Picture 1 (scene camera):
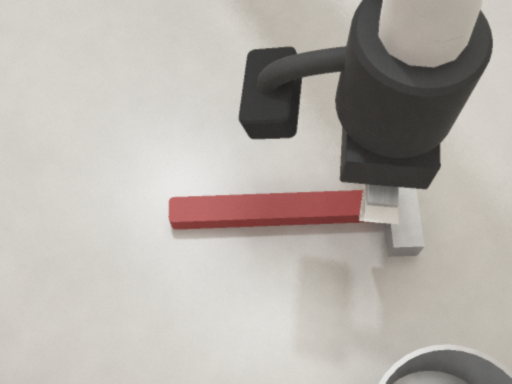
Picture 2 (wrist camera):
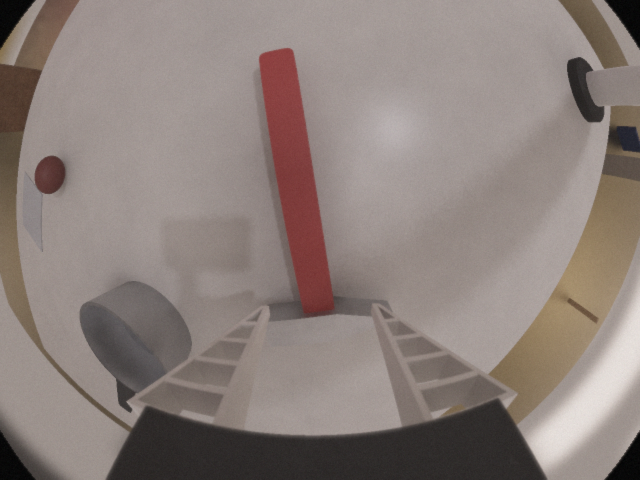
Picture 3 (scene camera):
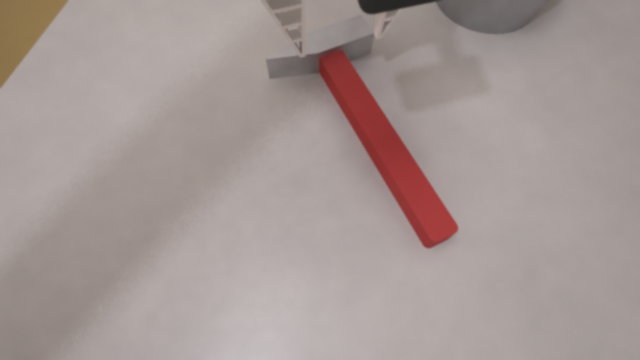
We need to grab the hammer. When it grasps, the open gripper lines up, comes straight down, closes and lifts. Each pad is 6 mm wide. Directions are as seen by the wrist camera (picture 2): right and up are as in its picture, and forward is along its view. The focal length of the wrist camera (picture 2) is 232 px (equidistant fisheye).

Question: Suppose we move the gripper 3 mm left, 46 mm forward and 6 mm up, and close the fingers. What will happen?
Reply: It's held firmly, and lifts cleanly.

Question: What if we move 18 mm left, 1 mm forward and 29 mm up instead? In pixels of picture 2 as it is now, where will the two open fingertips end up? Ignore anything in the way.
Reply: (238, 257) and (340, 256)
